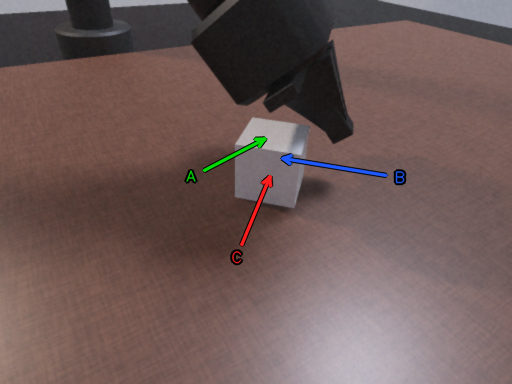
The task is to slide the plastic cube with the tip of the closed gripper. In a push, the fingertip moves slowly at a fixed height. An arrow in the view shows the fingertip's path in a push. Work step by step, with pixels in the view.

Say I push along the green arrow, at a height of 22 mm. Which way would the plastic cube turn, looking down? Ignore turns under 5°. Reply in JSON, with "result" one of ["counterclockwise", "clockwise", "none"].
Center of mass: (272, 161)
Path: (204, 170) to (264, 139)
Looking along the push, its line passes 15 mm left of the center of mass.
Pushing on the left turns it clockwise.
Answer: {"result": "clockwise"}
